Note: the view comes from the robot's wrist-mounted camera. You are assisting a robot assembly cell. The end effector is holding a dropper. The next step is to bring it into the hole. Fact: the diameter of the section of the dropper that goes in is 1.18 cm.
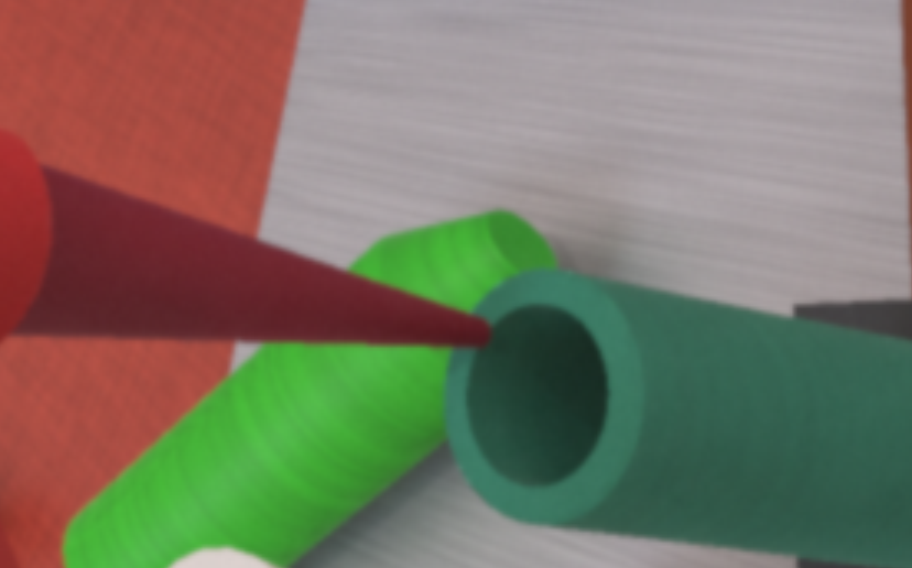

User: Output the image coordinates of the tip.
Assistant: [479, 332]
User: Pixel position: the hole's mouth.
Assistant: [535, 394]
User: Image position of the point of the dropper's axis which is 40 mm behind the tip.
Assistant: [42, 252]
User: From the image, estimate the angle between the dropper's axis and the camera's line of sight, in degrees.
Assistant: 43.3 degrees
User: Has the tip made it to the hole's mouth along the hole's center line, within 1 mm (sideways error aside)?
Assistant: yes
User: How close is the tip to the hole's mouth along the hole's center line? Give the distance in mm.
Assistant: 0.2 mm
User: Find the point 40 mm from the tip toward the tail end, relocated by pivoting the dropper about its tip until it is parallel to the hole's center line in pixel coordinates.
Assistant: [40, 254]
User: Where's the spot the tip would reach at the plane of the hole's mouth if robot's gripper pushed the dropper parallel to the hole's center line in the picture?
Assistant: [480, 333]
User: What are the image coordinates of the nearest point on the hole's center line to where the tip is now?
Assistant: [533, 394]
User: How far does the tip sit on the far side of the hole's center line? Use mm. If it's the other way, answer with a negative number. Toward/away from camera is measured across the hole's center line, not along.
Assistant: +5.8
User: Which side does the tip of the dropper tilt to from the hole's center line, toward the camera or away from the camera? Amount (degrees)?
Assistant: away, 0.4 degrees
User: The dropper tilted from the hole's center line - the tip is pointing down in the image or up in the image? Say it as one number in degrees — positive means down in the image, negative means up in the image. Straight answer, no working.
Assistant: +0.2
